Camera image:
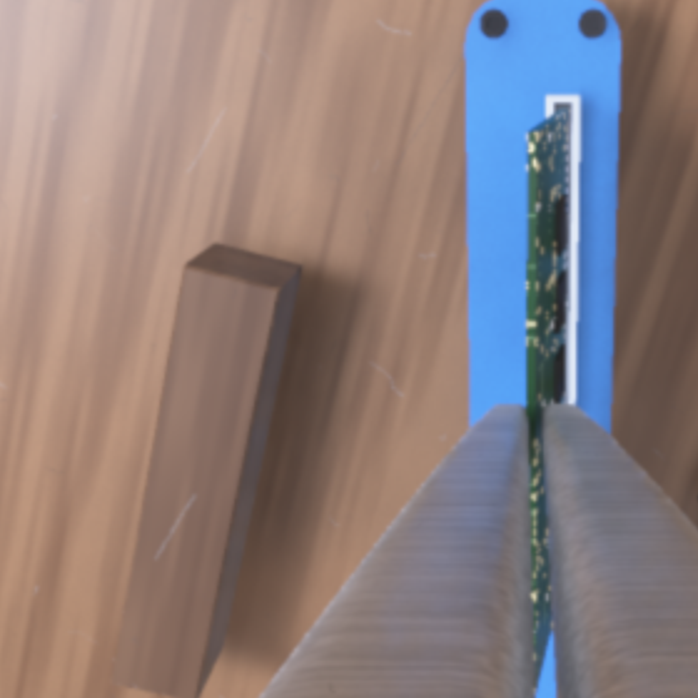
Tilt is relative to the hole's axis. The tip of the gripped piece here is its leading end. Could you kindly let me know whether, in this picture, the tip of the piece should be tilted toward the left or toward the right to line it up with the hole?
The tip should be tilted toward the left.
